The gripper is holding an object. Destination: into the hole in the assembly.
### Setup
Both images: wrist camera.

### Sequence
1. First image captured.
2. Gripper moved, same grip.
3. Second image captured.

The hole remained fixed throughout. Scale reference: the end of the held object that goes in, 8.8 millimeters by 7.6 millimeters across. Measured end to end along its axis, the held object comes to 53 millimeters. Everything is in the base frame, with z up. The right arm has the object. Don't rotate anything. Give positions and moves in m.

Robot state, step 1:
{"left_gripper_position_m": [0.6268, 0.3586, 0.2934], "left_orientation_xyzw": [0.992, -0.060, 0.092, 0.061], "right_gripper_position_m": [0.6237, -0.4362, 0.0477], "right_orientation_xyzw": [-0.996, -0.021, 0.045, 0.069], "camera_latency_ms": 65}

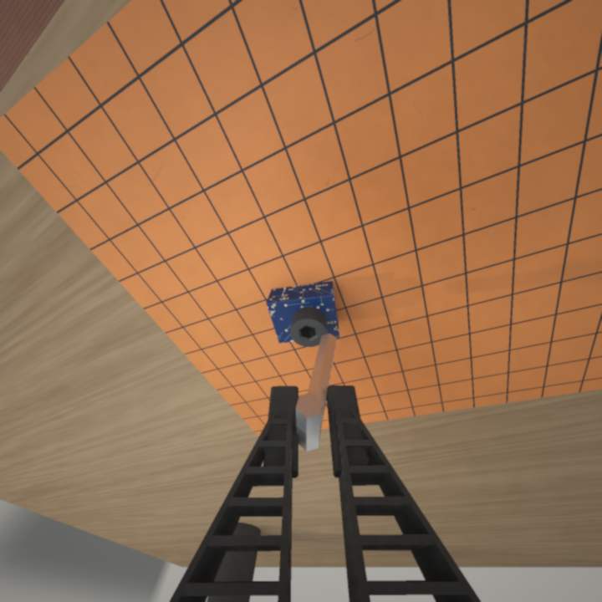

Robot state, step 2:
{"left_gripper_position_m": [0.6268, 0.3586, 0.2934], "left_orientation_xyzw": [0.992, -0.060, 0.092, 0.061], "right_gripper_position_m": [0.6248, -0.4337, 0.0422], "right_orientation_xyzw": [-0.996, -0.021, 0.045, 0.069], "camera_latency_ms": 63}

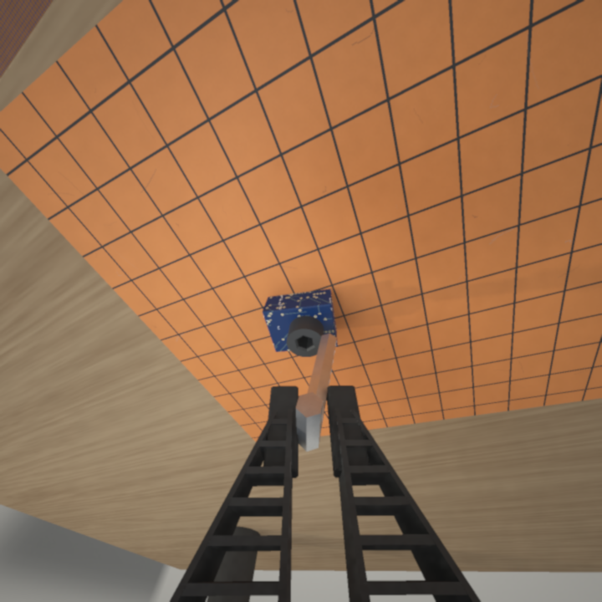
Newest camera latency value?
63 ms
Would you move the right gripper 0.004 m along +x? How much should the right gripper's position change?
[0.0040, 0.0000, 0.0000]
